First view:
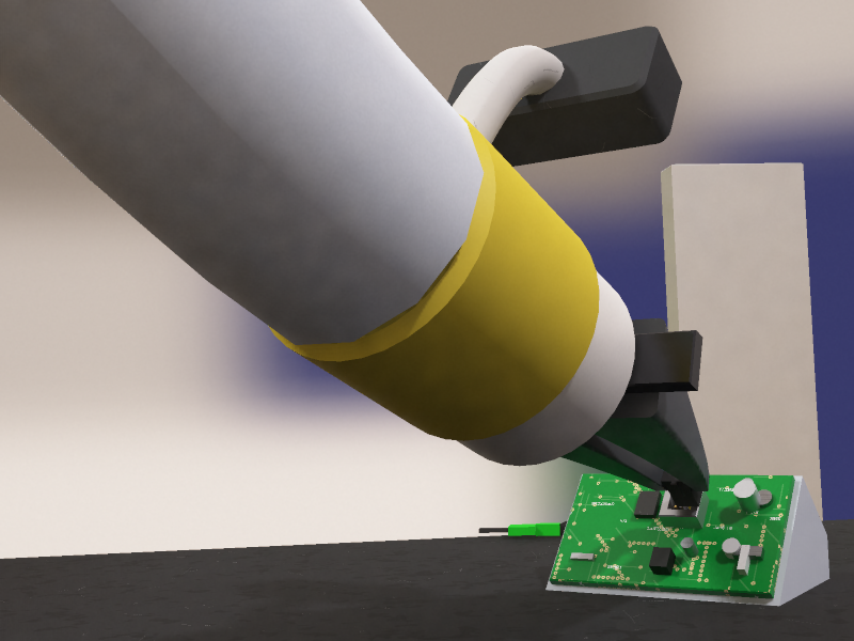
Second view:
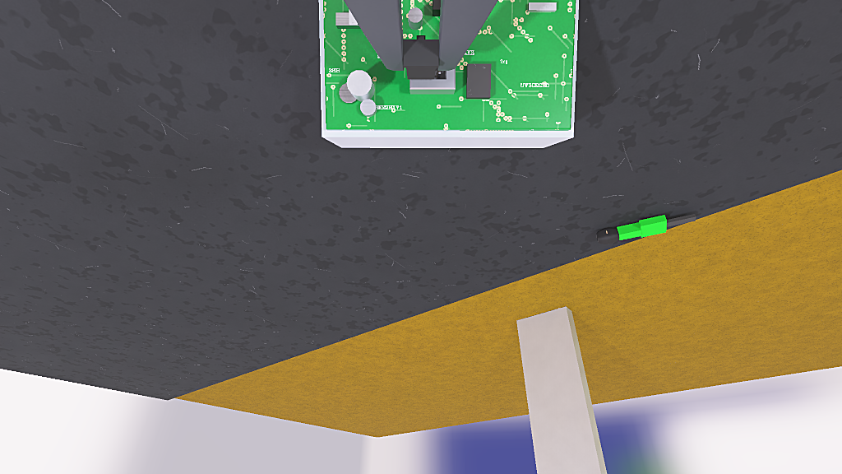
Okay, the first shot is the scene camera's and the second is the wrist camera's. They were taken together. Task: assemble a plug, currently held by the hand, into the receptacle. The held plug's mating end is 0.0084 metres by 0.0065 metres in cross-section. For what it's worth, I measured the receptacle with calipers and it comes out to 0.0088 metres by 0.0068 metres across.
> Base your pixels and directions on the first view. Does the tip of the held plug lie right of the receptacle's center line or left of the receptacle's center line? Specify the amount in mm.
Right, 3.3 mm
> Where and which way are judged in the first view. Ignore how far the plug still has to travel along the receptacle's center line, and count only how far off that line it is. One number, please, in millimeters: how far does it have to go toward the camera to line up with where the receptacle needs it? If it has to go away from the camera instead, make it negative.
-1.7 mm
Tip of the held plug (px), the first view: (689,499)
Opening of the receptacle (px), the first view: (680,501)
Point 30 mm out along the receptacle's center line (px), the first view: (653,450)
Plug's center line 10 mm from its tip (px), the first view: (681,482)
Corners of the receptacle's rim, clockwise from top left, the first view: (671,493), (694,494), (690,509), (667,509)
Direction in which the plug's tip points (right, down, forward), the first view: [0.44, 0.68, 0.59]
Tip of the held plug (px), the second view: (421,68)
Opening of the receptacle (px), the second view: (432,68)
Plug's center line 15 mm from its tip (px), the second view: (421,53)
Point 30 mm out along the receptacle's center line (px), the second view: (436,33)
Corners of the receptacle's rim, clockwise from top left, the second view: (418,57), (446,57), (446,79), (418,79)
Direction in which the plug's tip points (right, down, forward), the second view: [0.00, -0.11, 0.99]
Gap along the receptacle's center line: 0.9 mm
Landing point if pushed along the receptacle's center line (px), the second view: (421,69)
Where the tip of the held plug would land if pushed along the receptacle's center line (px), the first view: (690,500)
